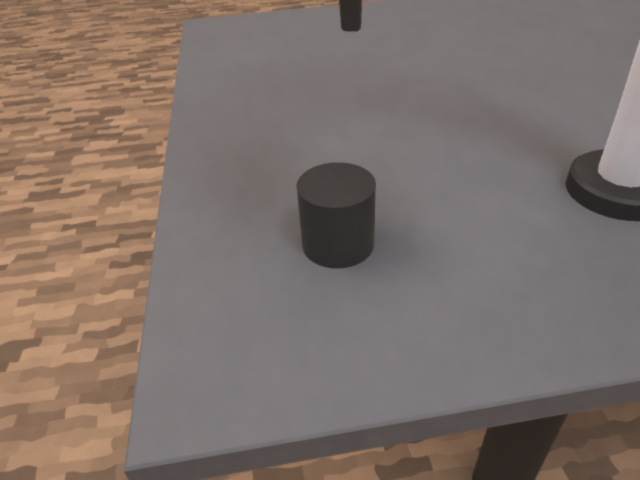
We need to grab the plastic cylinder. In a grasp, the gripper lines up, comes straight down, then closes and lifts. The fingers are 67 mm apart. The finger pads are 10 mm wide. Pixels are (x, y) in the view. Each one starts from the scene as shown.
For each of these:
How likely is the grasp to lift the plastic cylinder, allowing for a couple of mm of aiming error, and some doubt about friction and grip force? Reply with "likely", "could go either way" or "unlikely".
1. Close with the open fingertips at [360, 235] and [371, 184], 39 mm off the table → unlikely
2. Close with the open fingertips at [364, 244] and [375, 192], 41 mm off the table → unlikely
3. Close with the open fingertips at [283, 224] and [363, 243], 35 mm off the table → unlikely
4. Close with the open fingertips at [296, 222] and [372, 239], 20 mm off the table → likely
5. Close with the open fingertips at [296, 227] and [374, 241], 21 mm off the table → likely
